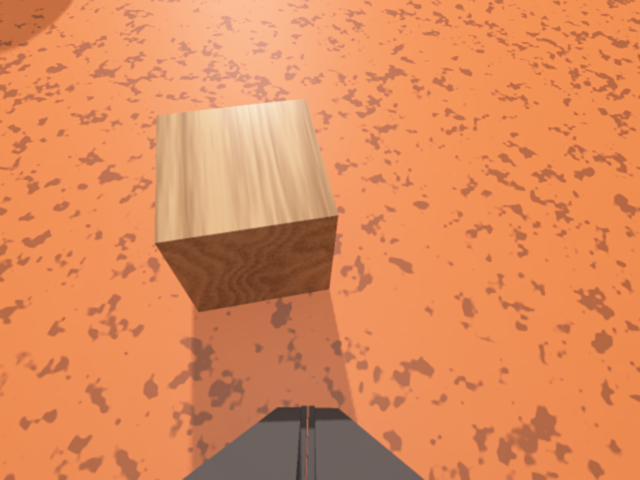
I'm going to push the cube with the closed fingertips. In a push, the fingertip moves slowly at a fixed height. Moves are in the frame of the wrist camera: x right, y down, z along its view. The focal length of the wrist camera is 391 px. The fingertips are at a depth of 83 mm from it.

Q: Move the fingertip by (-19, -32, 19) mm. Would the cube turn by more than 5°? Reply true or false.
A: true
